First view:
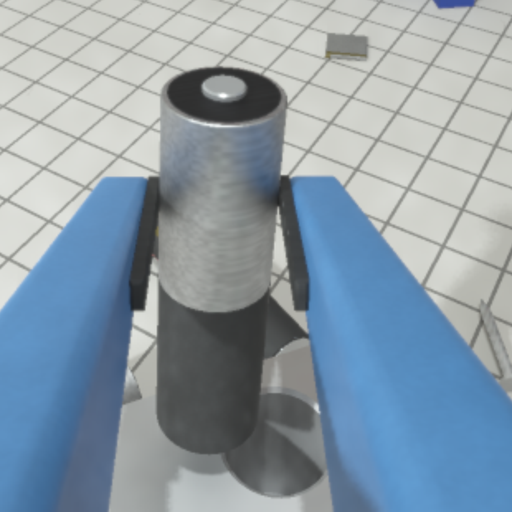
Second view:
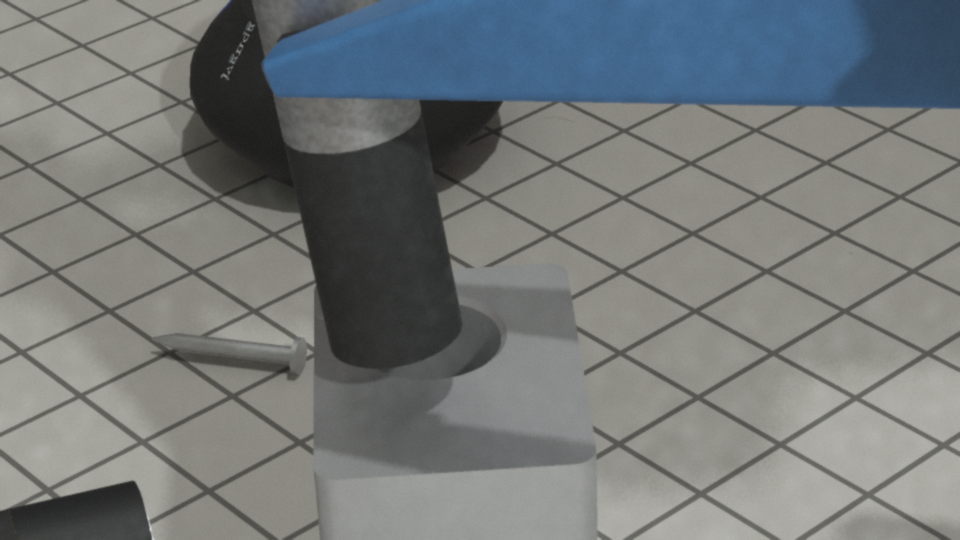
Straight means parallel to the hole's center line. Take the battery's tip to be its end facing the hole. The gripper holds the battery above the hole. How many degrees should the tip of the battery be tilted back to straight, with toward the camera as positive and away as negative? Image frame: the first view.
-9°

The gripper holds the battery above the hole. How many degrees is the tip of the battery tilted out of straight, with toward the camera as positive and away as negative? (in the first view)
+9°

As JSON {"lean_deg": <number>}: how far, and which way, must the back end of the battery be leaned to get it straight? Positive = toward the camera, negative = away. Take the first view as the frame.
{"lean_deg": 9}

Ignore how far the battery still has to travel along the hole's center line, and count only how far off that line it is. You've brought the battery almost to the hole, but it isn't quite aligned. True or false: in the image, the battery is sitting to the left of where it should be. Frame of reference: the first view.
True

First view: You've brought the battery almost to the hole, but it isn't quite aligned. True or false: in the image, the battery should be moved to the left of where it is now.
False

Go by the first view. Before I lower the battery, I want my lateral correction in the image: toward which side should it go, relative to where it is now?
The right.

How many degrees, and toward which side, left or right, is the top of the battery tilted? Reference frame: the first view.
2 degrees, right

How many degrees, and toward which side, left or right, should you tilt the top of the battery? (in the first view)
2 degrees, left

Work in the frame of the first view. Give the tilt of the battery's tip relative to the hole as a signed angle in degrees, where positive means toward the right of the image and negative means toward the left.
-2°
